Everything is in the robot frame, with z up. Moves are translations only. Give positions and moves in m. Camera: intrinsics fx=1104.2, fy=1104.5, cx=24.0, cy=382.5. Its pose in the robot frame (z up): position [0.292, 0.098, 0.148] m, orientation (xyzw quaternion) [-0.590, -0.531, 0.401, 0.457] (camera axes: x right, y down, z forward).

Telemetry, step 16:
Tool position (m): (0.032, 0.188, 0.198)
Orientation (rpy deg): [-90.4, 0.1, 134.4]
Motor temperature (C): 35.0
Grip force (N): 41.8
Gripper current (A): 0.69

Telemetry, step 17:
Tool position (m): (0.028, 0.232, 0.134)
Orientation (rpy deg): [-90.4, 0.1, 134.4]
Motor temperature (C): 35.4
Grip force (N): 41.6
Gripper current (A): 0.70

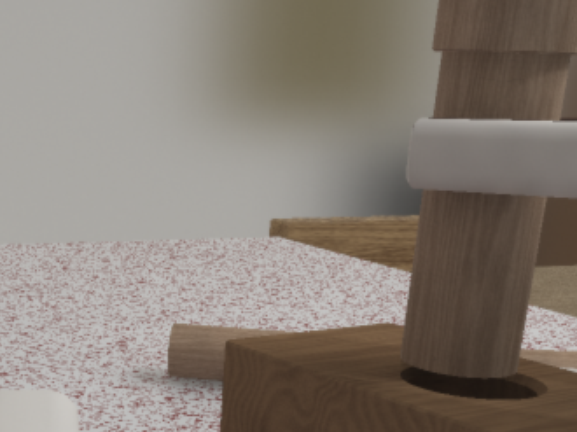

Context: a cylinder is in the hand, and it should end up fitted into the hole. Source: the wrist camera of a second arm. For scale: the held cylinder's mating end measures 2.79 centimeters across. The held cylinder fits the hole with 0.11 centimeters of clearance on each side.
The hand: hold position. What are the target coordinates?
(0.028, 0.232, 0.134)

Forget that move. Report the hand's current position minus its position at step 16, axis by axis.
(-0.004, 0.044, -0.064)
